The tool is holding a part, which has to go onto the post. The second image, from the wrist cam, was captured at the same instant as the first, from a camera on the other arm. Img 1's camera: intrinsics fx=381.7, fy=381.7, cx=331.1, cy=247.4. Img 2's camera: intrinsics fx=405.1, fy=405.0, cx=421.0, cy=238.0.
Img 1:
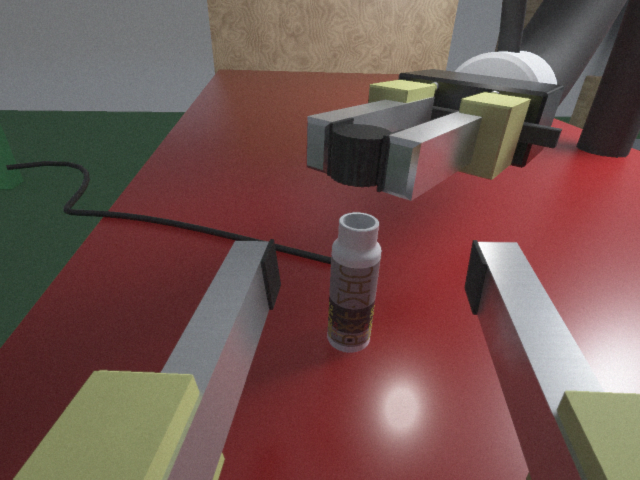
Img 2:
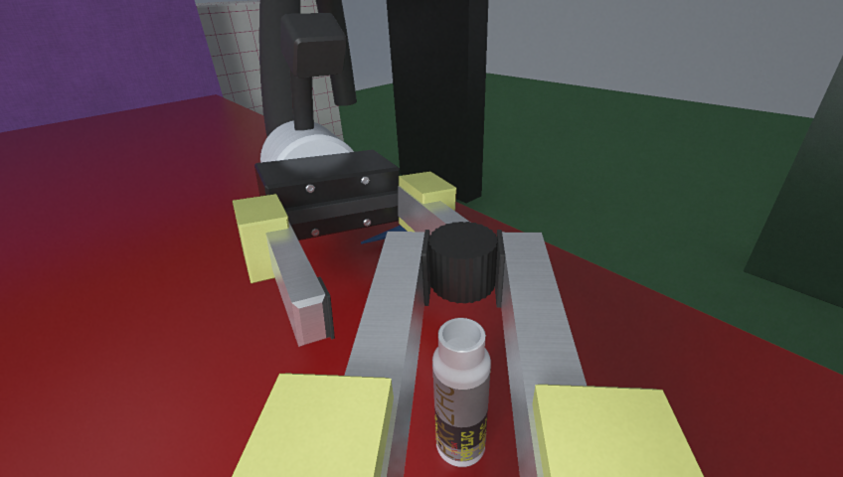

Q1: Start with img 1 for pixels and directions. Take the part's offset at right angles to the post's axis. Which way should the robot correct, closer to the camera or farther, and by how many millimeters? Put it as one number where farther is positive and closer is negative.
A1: +3 mm

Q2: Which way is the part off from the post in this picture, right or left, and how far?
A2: Left, 2 mm
